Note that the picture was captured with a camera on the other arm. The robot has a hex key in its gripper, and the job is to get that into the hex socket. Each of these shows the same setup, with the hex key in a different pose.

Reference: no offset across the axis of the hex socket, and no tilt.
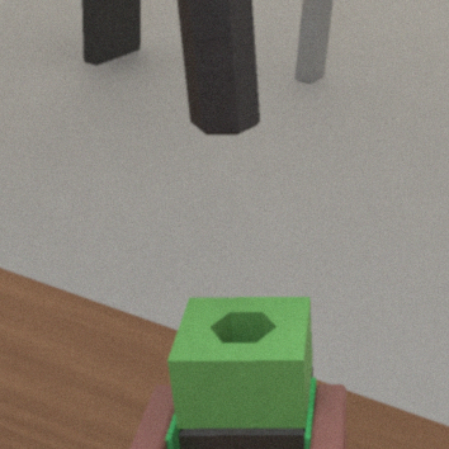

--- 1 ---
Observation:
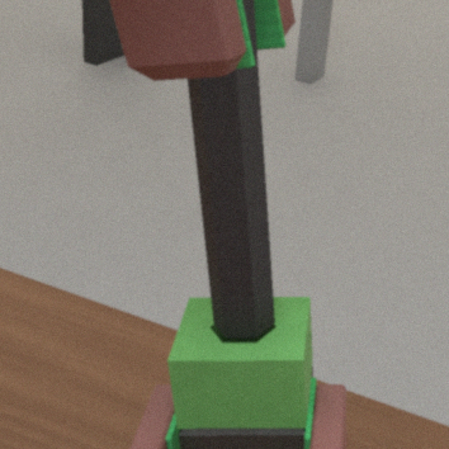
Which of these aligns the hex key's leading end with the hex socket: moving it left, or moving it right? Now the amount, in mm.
Left, 0.2 mm
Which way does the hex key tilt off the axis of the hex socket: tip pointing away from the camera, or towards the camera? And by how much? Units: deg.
0°
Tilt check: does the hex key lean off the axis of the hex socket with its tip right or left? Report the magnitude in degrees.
0°
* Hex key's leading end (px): (244, 325)

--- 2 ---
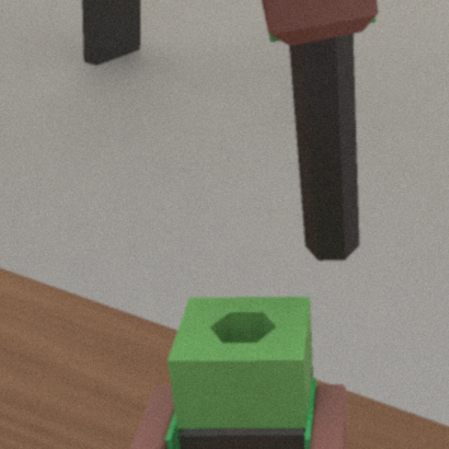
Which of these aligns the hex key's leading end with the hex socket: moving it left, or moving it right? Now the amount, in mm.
Left, 13.7 mm
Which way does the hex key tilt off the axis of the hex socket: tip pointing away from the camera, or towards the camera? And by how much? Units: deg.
Away, 10°
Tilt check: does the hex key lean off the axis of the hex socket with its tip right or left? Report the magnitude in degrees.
Right, 2°
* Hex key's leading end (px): (332, 248)
